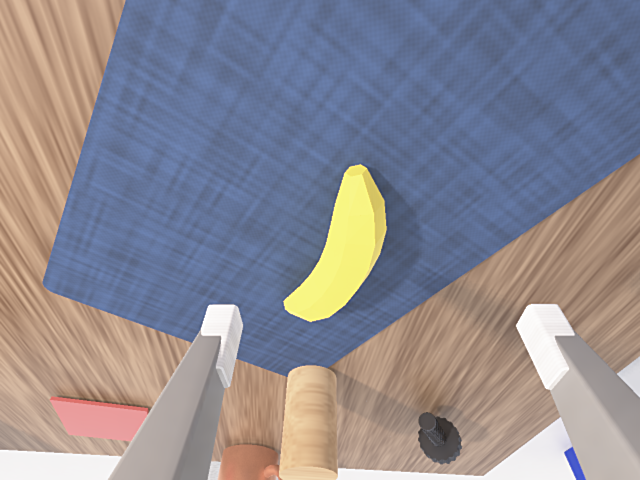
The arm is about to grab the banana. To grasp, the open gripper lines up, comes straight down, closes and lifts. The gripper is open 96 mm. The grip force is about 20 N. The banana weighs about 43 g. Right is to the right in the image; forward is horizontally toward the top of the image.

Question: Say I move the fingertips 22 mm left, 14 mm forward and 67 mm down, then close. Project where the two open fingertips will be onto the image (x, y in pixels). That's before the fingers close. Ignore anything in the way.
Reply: [217, 178] and [424, 175]

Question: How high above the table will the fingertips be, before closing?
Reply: 7 mm

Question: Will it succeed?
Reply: No
